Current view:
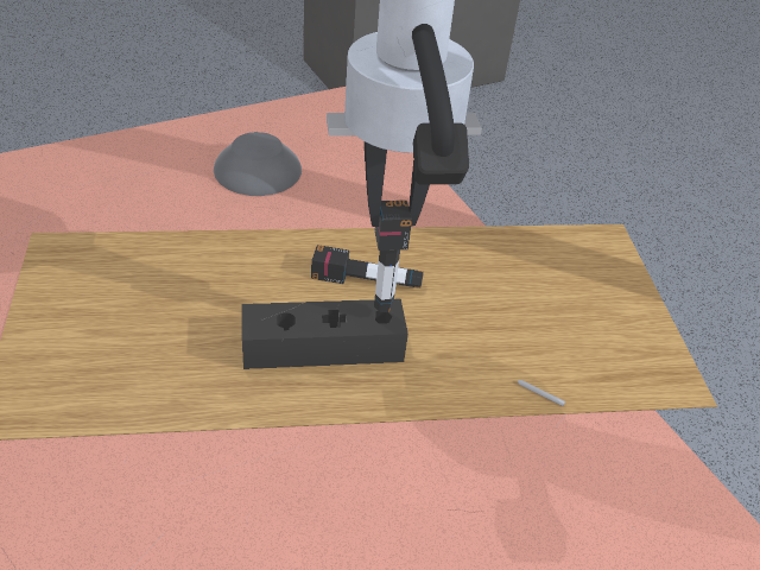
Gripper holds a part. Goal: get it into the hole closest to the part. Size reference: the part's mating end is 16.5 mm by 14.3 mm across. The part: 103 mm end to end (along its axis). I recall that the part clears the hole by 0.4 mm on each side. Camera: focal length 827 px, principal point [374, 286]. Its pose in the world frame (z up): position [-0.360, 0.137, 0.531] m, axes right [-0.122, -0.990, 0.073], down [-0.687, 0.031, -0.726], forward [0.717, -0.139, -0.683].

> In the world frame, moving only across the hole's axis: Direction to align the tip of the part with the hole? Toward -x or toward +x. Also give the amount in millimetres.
+x, 0.1 mm
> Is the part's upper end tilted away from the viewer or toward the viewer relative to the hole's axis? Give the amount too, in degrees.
0°
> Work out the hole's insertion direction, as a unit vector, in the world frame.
[0.00, 0.00, -1.00]
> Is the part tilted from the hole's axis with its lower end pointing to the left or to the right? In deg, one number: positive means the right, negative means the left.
0
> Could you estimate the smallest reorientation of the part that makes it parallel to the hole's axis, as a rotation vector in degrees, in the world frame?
[0, 0, 0]
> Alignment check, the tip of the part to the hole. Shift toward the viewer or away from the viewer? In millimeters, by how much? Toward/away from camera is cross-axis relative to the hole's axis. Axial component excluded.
Away, 0.1 mm
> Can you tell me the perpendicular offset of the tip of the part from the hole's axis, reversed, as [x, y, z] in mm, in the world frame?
[0.1, 0.0, 0.0]
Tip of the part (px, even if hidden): [383, 306]
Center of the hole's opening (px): [382, 316]
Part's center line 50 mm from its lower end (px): [388, 262]
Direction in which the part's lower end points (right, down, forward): [-0.07, 0.72, 0.69]
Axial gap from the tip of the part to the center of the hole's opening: 12.2 mm
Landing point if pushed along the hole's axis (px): [382, 316]
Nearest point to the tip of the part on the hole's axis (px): [383, 306]
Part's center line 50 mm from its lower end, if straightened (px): [388, 261]
